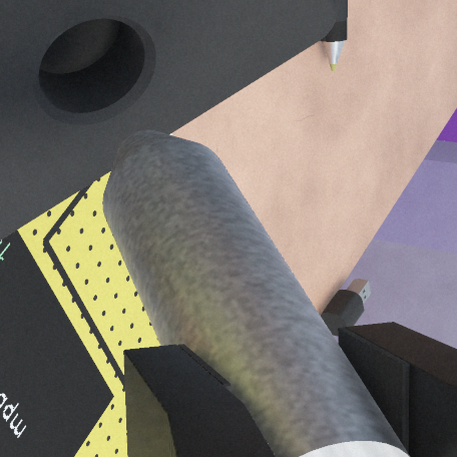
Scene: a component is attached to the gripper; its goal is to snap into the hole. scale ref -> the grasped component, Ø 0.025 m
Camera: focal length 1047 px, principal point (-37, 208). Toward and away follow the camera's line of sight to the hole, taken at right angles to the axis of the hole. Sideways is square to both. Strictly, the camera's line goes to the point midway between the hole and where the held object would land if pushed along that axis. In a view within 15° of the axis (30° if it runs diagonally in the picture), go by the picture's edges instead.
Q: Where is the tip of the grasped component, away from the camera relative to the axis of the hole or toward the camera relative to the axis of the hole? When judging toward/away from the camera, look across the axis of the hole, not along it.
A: away

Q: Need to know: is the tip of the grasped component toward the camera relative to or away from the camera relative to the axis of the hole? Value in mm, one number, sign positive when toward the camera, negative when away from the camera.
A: -1

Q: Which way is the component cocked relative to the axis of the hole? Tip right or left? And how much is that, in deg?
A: 1° right

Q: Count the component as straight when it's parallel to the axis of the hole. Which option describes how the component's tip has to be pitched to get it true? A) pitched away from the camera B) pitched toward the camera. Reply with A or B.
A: B
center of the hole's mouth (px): (94, 72)
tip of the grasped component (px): (143, 153)
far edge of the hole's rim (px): (115, 108)
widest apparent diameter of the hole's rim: 113 px
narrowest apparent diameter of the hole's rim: 87 px
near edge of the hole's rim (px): (72, 33)
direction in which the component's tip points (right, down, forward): [-0.15, -0.57, 0.81]
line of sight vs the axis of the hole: 38°
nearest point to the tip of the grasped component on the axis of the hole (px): (139, 150)
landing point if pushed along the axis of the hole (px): (97, 74)
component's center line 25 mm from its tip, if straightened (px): (188, 232)
